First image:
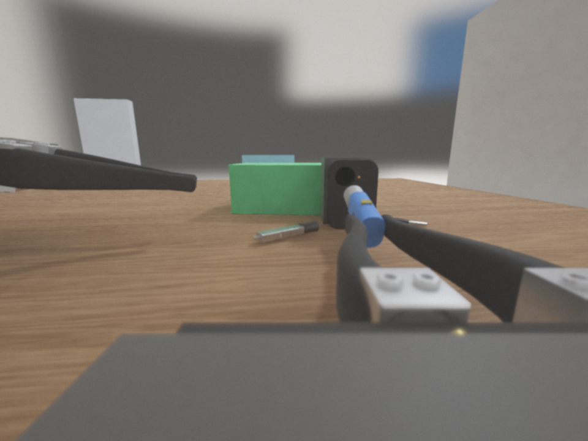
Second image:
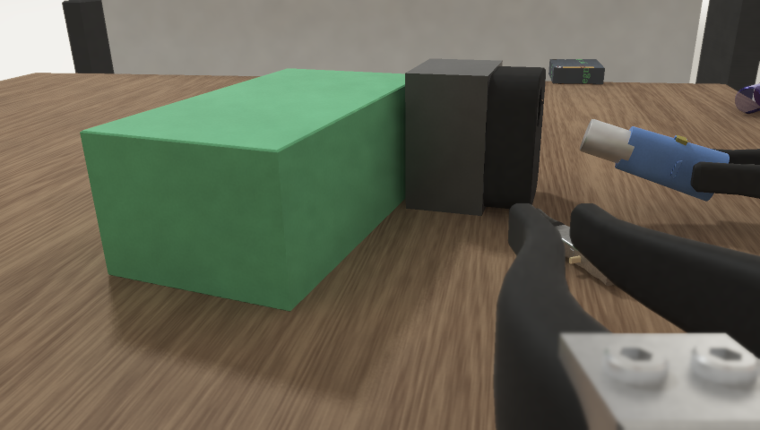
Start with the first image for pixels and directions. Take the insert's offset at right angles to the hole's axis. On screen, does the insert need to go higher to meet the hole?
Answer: Yes

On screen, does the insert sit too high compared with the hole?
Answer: No

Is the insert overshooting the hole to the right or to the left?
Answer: right

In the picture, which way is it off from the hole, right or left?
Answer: right

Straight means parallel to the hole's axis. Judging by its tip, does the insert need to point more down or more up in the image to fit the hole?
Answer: down

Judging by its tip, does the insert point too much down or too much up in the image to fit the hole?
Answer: up
